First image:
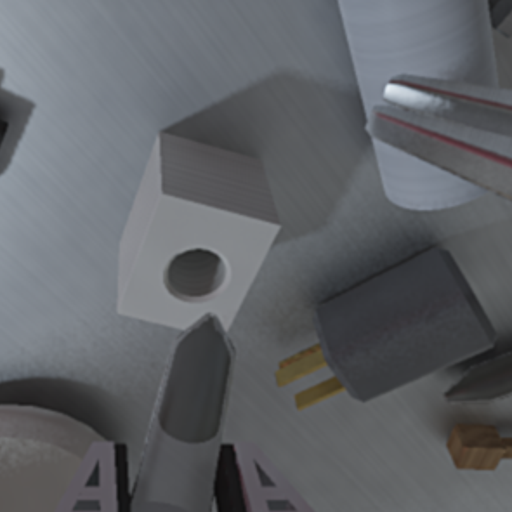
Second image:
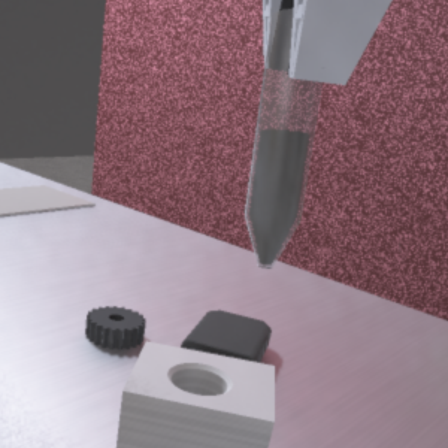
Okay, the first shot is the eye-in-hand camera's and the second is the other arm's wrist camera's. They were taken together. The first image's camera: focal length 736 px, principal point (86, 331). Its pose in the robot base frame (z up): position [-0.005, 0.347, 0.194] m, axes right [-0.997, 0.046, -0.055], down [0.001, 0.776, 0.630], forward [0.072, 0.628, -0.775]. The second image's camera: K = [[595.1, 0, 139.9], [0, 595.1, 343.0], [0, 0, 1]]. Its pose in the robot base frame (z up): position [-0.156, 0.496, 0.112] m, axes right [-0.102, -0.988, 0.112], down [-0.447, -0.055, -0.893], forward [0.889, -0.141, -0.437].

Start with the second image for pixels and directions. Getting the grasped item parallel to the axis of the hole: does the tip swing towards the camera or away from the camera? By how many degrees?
Away, 11 deg
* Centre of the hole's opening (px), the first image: (196, 275)
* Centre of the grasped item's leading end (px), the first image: (210, 318)
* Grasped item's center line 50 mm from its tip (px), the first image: (171, 500)
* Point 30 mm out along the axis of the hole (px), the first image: (204, 351)
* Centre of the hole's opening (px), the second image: (199, 378)
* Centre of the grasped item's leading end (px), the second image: (265, 267)
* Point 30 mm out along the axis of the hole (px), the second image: (218, 272)
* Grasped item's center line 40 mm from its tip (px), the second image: (290, 94)
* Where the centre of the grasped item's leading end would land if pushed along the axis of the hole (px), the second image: (240, 381)
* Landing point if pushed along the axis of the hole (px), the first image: (201, 238)
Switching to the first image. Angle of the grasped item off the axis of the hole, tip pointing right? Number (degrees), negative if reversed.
12
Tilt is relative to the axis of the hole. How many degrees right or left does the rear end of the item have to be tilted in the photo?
12° right.
